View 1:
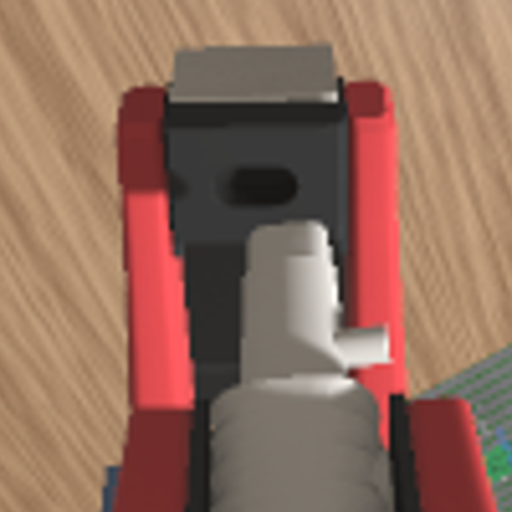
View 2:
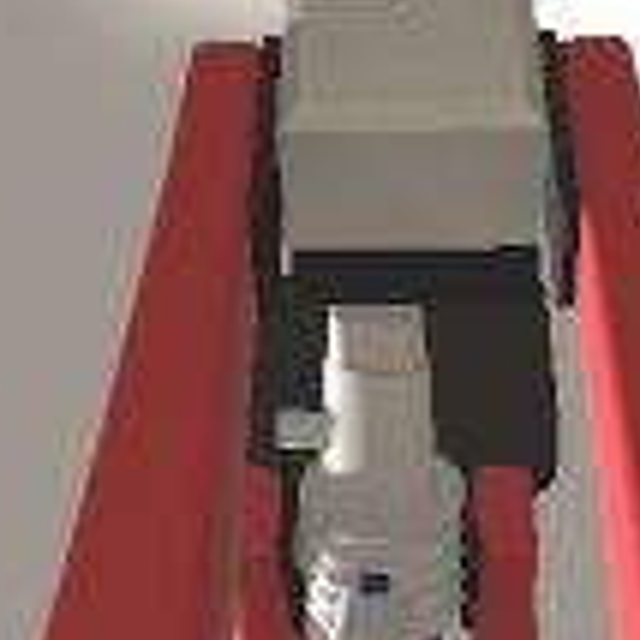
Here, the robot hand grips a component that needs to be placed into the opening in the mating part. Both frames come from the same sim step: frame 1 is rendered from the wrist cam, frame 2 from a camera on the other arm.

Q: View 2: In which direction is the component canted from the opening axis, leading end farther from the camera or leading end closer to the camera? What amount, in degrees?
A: farther, 14°

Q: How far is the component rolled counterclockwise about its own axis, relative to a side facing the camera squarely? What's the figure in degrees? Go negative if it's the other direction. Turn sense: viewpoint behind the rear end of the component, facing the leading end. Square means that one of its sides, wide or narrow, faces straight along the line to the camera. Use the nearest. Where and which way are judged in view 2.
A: 8

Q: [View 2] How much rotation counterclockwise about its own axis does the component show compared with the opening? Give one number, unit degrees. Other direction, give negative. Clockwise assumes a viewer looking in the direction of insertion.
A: 7

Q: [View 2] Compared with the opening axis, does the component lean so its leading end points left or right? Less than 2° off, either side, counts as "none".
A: none

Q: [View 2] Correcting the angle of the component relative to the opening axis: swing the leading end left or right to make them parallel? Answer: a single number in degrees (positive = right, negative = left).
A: -1
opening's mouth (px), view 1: x=254, y=187
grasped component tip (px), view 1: x=288, y=236
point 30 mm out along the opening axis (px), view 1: x=252, y=341
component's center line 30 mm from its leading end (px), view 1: x=297, y=467
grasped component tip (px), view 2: x=375, y=310
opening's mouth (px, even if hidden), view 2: x=414, y=236
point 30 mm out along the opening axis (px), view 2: x=419, y=418
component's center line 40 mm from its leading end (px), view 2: x=385, y=589
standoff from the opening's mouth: 0.0114 m
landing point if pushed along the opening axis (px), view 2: x=371, y=234
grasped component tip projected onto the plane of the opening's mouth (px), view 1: x=286, y=183

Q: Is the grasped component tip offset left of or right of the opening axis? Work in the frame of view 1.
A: right

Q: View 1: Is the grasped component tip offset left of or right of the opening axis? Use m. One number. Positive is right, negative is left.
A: 0.0037
